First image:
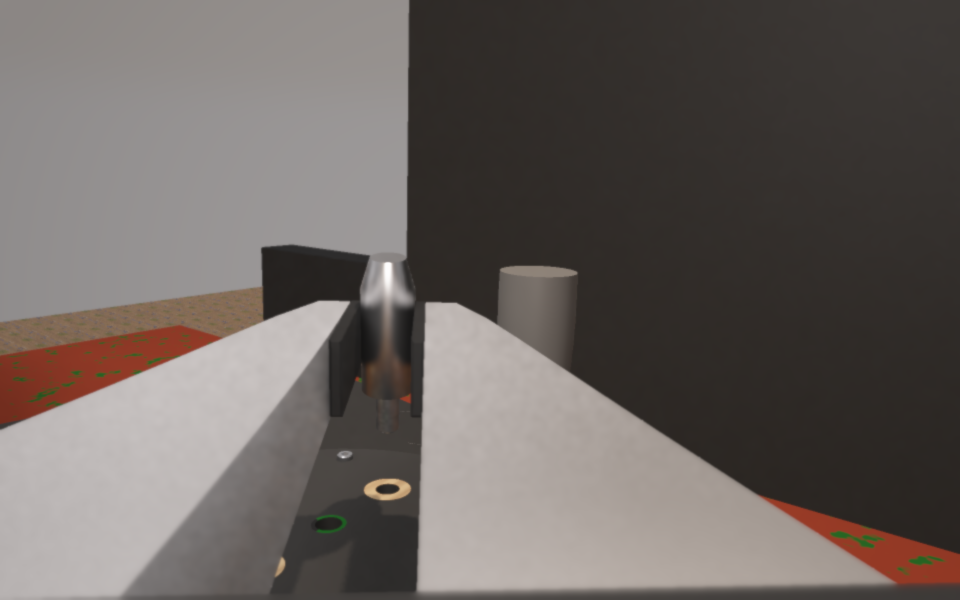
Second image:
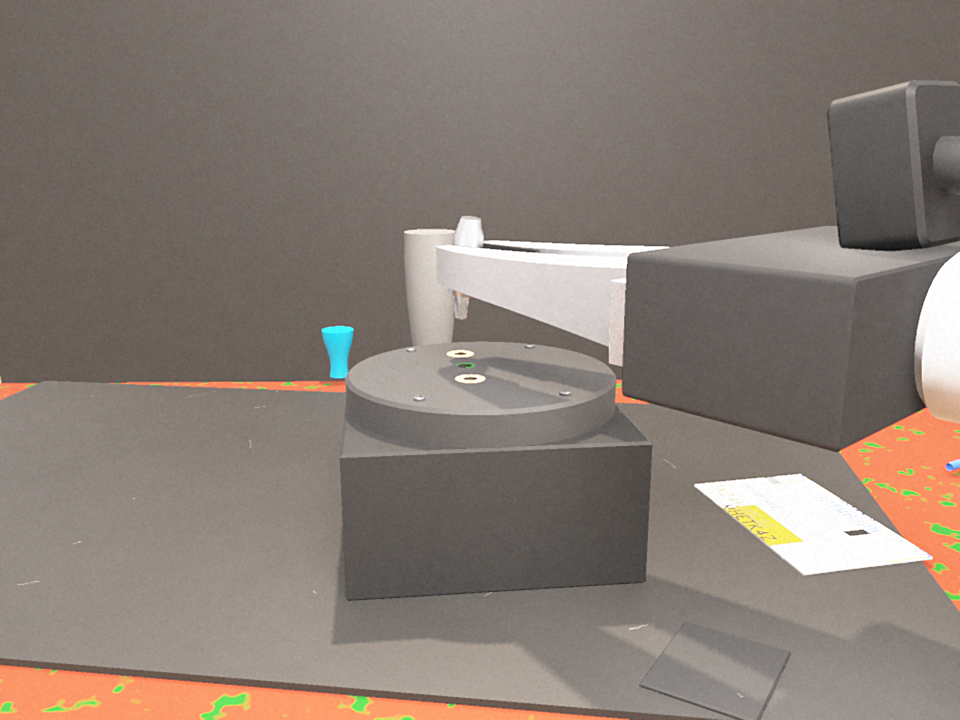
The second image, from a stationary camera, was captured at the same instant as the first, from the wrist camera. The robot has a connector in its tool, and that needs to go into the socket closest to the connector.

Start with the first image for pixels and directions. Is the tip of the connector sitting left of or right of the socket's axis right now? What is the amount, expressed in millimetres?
0.0 mm
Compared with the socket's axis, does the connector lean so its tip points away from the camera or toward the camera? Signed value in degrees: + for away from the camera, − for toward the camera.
+9
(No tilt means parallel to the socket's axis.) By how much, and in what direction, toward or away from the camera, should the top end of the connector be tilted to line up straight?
9° away from the camera
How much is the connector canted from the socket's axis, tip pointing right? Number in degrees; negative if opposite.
0
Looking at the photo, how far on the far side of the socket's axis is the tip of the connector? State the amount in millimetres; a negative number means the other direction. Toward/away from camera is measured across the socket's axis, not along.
+0.1
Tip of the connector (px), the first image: (387, 429)
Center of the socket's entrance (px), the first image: (387, 489)
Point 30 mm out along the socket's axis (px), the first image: (388, 367)
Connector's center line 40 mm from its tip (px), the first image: (387, 266)
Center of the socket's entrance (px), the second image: (460, 353)
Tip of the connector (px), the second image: (459, 318)
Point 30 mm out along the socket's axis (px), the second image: (459, 282)
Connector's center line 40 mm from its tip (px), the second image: (470, 223)
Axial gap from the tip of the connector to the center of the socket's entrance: 15.0 mm
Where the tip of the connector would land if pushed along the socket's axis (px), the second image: (460, 353)
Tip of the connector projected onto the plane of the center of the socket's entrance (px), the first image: (387, 488)
